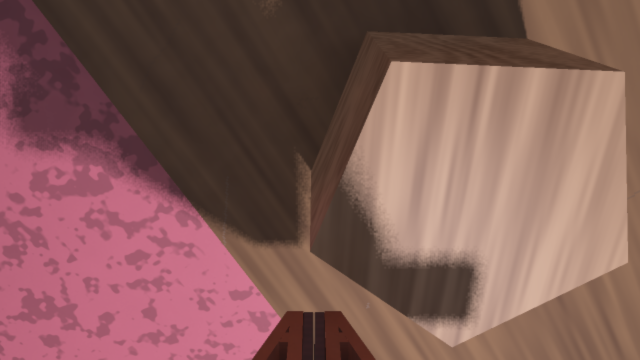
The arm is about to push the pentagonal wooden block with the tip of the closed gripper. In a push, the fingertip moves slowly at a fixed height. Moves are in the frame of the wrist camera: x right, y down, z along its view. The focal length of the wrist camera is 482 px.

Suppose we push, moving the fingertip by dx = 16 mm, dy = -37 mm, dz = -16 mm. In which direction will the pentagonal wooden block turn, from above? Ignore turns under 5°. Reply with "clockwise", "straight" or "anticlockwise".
clockwise
